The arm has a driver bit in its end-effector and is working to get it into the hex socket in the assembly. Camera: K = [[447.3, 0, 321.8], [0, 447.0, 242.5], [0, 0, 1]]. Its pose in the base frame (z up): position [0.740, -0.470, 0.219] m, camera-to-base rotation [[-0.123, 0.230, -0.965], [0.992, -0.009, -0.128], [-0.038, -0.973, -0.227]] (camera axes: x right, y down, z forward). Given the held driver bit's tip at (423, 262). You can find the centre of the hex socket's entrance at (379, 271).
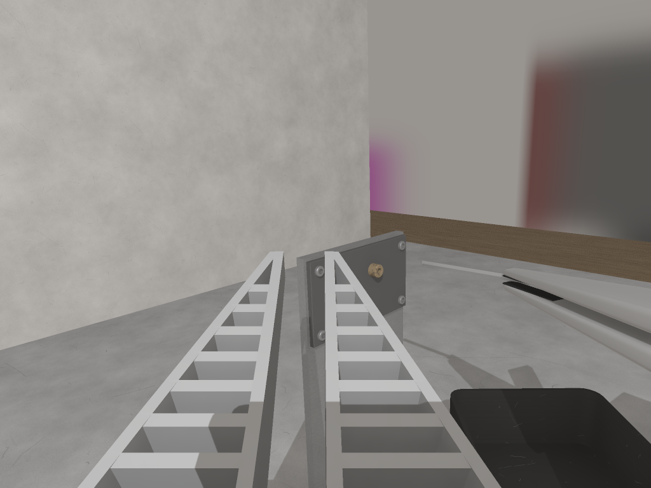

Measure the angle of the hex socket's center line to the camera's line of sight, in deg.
52.8°
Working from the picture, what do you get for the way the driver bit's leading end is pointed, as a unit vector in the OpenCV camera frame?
[-0.62, -0.10, 0.78]
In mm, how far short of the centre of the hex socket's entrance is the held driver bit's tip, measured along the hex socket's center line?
11.8 mm
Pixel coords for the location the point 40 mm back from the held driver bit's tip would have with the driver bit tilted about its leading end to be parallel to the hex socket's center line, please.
(488, 275)
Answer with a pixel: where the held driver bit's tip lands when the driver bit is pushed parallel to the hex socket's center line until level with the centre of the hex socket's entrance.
(406, 259)
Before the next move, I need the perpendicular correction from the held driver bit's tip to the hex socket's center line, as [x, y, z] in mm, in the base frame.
[19.9, -16.2, -1.5]
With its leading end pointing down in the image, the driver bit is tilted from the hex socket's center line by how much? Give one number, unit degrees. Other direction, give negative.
1.2
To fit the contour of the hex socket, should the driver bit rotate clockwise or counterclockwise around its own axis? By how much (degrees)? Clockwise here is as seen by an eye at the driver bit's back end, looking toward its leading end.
Hard to tell from this view: probably between 48.0° clockwise and 13.0° counterclockwise. A closer look or another angle would help.
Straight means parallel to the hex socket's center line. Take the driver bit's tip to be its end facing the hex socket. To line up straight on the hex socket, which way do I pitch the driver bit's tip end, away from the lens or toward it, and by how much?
Toward the lens, 6.3°
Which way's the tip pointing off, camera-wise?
Away from the camera.
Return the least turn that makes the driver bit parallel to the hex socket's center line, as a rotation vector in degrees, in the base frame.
[-3, 2, 5]
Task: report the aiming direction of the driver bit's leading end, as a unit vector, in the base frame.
[-0.70, -0.71, -0.06]
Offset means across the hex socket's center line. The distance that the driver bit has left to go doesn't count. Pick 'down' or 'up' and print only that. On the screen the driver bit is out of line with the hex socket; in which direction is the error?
up
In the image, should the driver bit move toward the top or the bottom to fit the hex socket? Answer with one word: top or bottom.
bottom
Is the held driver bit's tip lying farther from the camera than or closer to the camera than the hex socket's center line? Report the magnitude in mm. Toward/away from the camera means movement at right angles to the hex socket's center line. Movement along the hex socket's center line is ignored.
Farther, 23.6 mm
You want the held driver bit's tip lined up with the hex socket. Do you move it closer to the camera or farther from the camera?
Closer
